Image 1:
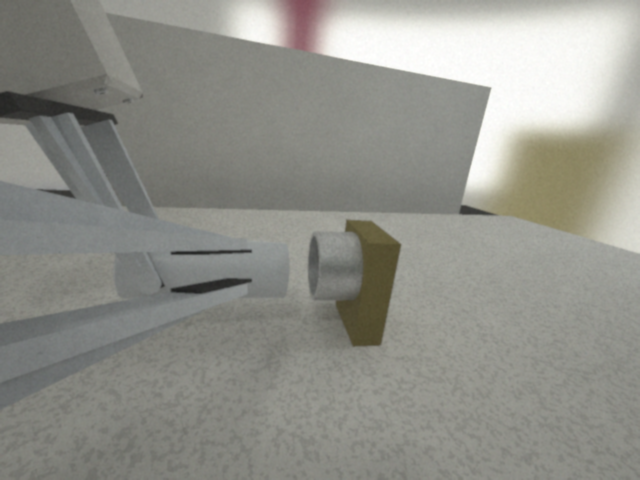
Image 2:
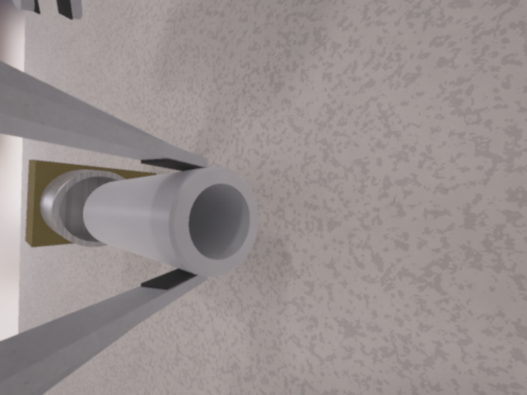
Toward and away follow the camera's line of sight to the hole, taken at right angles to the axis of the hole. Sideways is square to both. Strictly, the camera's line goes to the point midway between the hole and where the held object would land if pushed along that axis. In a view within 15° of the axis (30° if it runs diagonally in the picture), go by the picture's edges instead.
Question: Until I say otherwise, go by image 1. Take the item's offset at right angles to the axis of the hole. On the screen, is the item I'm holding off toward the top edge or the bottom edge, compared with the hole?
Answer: bottom

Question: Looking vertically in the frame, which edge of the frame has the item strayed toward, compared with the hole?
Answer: The bottom edge

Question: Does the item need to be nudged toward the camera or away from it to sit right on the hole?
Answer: Toward it

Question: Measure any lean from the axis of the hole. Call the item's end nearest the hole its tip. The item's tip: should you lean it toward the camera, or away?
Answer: toward

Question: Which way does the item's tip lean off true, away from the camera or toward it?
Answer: Away

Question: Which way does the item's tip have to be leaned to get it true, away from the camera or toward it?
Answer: Toward
